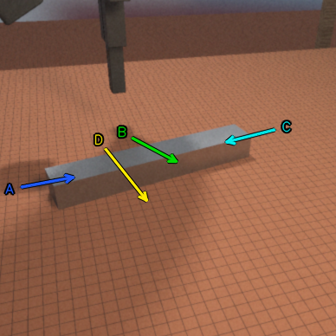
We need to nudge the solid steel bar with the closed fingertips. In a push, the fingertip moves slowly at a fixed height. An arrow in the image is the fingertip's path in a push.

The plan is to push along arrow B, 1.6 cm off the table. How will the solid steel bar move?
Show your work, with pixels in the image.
The push goes from (132, 138) to (176, 161).
In the image, it goes mostly right.
The center of mass is at (156, 162).
The push's line passes above the center of mass.
Pushing right, above the center of mass, turns it clockwise.
Answer: It slides, and turns clockwise by about 15° (seen from above).
